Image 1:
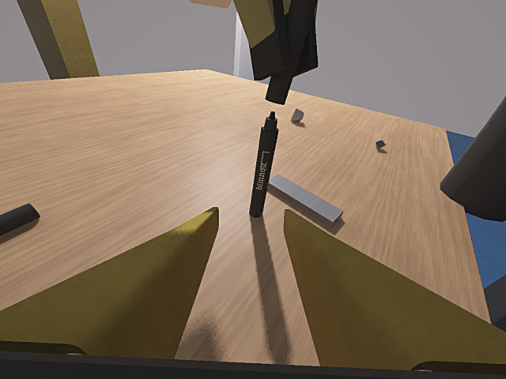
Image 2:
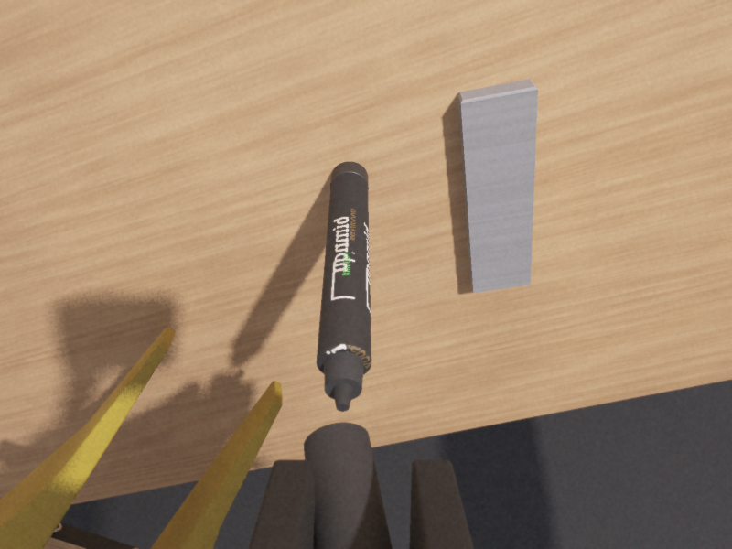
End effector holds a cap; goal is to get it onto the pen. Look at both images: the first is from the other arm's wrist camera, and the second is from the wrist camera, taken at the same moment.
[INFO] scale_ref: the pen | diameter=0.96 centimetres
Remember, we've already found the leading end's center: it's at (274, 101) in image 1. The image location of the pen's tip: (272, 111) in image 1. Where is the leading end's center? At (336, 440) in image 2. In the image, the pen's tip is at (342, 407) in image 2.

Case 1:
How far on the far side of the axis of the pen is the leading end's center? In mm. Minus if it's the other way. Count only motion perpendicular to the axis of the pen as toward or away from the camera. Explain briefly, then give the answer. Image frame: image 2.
Image 2: leading end at (336, 440), pen at (342, 407)
Image 1: leading end at (274, 101), pen at (272, 111)
Let g be the gap along the axis, d the offset away from image 2's camera, and s the offset to the right in image 2
s ≈ -1.1 mm
In image 2 it looks 6.8 mm out along the axis: 0.83 g + 0.56 d = 6.8
In image 1 it looks 6.4 mm out along the axis: 0.96 g - 0.21 d + 0.18 s = 6.4
Solving: g = 7.2 mm, d = 1.5 mm
So: 1.5

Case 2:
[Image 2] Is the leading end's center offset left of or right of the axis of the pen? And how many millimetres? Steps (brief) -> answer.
Leading end at (336, 440), pen at (342, 407)
Gap along the axis ≈ 7.2 mm
Pushed straight on, it lands at (337, 411)
Its miss has a component of 5.0 px left
Scale that way ≈ 4.48 px/mm
Offset = 5.0 / 4.48 = 1.1 mm
So: 1.1 mm left

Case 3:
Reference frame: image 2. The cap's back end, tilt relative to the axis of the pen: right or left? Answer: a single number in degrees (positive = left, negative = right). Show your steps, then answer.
Leading end at (336, 440)
20 mm back along its center line: (351, 536)
If it were straight, that would be at (332, 538)
The difference has a component of 18.4 px right
At about 5.43 px/mm, that's 18.4 / 5.43 = 3.4 mm
Its back end leans asin(3.4 / 20) = 10° that way, so its leading end points left
So: -10

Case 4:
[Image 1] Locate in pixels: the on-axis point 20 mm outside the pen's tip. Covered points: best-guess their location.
(278, 80)

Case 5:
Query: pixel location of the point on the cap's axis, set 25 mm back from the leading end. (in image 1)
(286, 60)

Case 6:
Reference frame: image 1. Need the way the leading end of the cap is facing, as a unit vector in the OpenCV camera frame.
[-0.24, 0.83, 0.51]

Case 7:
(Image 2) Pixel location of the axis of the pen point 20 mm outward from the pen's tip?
(340, 496)

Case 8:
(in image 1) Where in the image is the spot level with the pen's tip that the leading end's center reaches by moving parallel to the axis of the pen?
(272, 112)

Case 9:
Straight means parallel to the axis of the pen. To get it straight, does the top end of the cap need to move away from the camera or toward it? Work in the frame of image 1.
Toward

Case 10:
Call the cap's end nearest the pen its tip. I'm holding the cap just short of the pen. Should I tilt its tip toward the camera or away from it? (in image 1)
Away from the camera.
